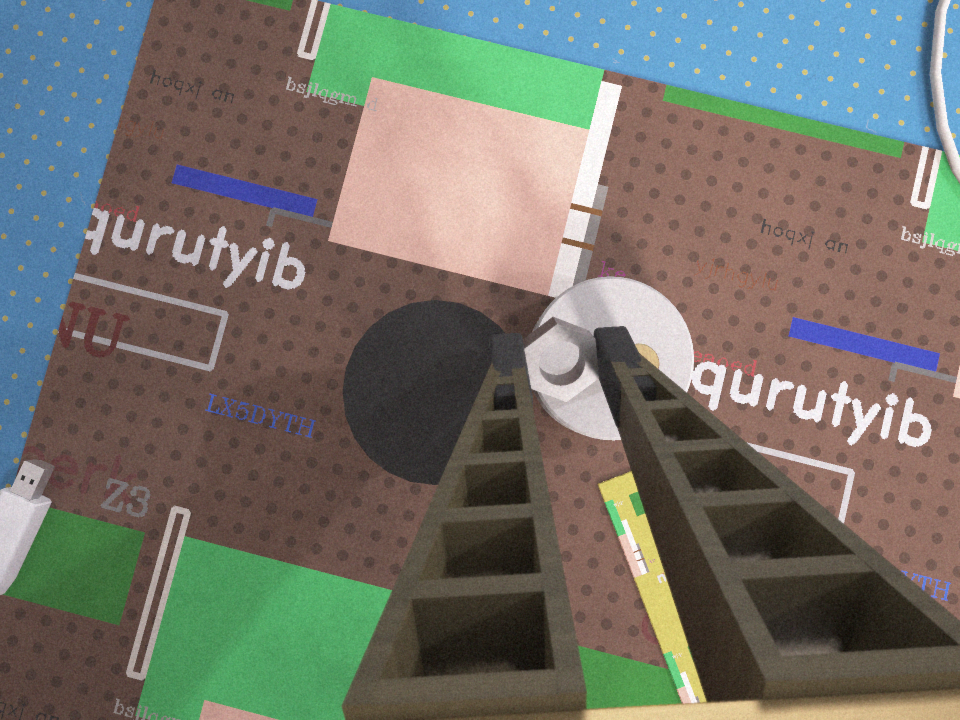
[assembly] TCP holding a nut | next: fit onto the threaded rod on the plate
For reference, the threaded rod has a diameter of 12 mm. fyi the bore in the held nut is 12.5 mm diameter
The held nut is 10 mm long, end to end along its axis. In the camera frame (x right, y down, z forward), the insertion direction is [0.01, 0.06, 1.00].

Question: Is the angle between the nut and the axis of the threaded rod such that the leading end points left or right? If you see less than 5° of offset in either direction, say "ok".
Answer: ok
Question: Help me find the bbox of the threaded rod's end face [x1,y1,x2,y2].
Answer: [620, 343, 659, 383]
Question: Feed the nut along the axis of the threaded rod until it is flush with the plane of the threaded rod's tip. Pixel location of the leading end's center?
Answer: (555, 354)
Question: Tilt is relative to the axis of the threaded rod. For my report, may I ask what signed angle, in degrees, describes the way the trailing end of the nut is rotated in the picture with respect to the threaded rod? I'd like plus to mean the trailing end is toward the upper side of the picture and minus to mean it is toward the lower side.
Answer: -19°
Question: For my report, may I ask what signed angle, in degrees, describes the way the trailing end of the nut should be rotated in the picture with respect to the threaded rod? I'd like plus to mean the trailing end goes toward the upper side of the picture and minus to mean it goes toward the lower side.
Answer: +19°
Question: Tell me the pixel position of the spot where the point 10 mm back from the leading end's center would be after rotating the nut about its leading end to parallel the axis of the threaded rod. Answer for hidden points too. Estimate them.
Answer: (561, 351)
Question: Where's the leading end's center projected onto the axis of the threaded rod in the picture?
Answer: (642, 362)
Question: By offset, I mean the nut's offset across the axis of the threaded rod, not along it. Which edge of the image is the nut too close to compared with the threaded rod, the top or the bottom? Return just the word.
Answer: top
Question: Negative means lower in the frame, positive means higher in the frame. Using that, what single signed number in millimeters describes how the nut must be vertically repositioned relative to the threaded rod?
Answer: -2.5 mm
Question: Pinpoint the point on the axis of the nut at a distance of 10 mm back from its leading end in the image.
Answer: (561, 363)
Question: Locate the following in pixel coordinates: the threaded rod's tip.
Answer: (639, 363)
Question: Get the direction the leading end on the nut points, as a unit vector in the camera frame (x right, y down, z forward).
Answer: [-0.01, -0.27, 0.96]
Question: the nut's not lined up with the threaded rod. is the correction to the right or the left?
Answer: to the right
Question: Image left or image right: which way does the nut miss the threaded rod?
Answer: Image left
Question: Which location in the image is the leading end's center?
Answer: (557, 353)
